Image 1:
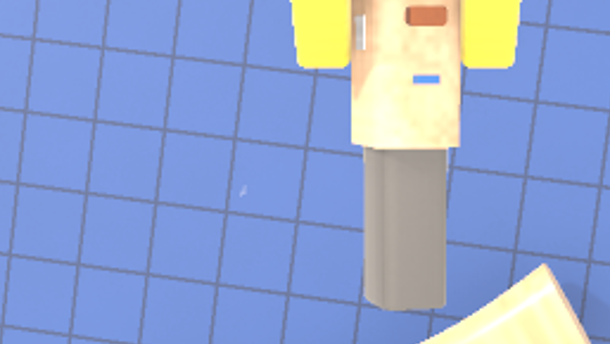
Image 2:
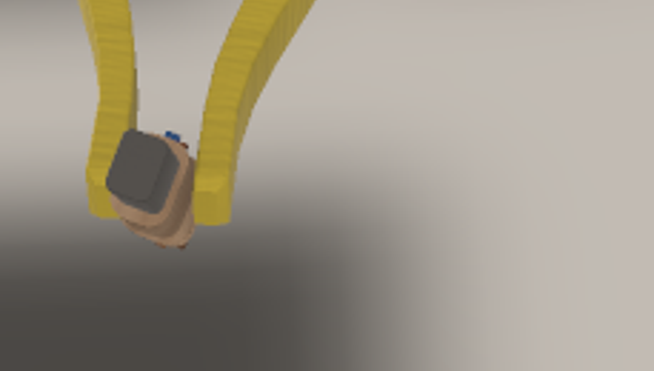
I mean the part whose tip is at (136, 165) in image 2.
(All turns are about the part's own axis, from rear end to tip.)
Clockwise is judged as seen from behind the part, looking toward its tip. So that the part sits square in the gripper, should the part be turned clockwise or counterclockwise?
clockwise
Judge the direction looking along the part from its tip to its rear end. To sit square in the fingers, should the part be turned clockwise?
no
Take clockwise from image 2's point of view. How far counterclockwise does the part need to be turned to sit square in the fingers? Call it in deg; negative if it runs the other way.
17
